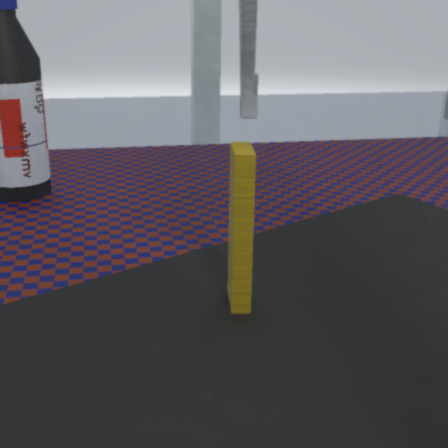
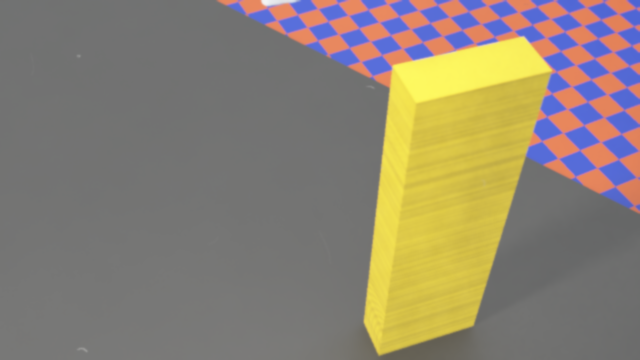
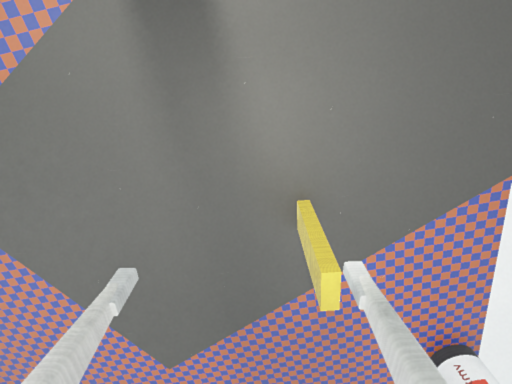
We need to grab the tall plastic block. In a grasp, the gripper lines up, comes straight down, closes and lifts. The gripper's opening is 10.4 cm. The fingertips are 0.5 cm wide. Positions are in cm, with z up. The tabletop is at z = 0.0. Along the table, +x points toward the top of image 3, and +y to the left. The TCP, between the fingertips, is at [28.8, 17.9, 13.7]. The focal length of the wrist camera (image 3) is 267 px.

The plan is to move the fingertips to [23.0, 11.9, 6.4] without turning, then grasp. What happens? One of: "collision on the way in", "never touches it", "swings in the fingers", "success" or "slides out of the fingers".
success
